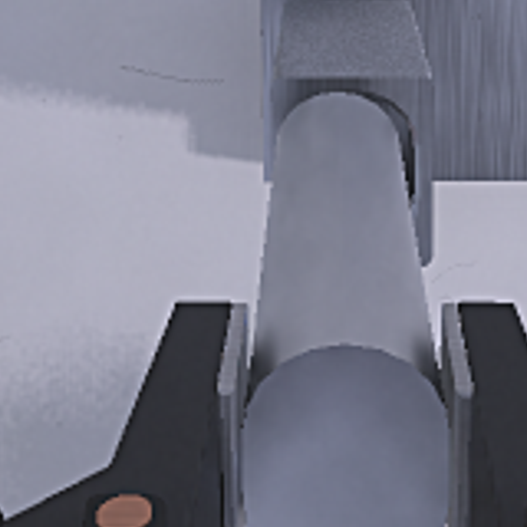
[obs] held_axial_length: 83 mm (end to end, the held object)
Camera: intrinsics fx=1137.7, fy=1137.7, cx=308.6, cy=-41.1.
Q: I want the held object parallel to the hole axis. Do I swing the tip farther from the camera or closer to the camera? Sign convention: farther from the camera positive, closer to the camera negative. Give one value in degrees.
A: 0
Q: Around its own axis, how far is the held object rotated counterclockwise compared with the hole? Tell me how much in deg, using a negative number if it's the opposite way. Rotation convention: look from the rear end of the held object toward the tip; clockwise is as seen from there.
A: 0
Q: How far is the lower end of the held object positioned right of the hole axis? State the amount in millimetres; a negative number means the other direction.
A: -2.7
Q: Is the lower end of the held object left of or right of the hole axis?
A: Left
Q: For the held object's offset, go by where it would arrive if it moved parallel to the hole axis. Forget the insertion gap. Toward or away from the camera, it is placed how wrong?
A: Too much toward the camera
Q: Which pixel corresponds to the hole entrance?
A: (352, 174)
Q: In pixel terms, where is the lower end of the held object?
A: (337, 172)
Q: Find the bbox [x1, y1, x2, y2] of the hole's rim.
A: [290, 96, 415, 249]
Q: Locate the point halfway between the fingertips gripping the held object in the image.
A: (344, 384)
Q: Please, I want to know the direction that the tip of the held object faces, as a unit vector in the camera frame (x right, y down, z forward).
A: [0.01, -0.20, 0.98]
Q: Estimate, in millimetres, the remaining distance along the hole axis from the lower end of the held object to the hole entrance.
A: 6.5 mm
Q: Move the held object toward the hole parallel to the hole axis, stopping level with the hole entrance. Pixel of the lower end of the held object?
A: (337, 158)
